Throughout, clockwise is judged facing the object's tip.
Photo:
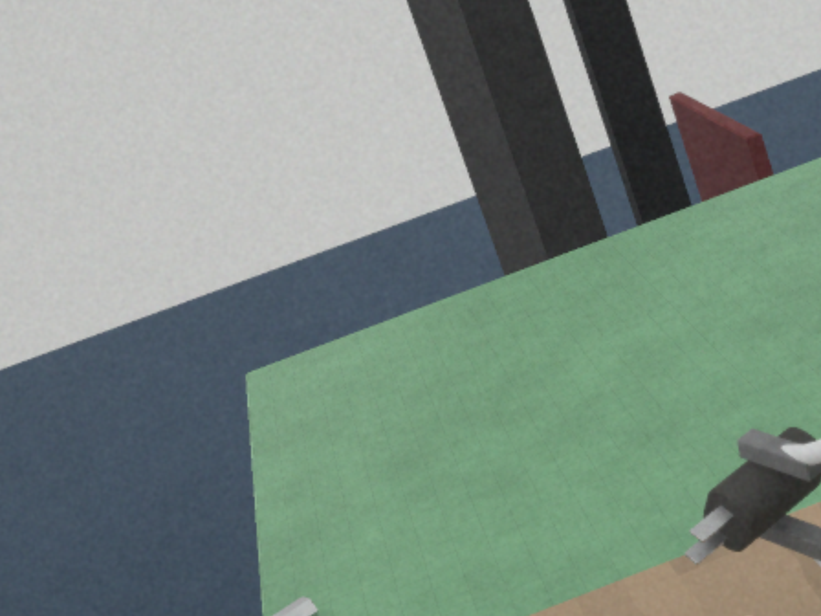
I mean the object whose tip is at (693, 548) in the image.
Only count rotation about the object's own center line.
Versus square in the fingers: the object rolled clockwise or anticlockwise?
clockwise
